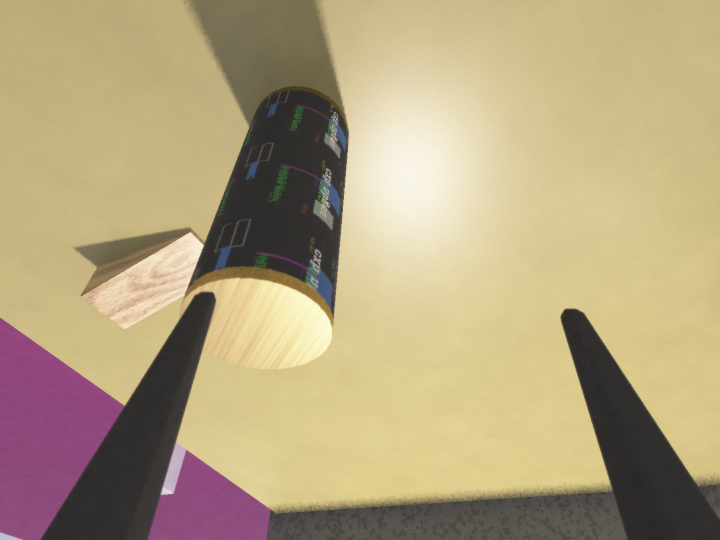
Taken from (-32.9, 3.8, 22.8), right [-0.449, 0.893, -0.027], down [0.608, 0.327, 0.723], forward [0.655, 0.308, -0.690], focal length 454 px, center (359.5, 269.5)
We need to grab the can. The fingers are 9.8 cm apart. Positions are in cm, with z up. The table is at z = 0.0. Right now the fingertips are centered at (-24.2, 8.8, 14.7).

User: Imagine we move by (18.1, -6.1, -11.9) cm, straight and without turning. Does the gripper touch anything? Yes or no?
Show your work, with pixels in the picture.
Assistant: Path of the gripper's tip: (389, 305) to (178, 290)
Height above the table: 14.7 cm to 2.8 cm
After 2.5 cm, a finger hits the can at (184, 299).
Answer: Yes
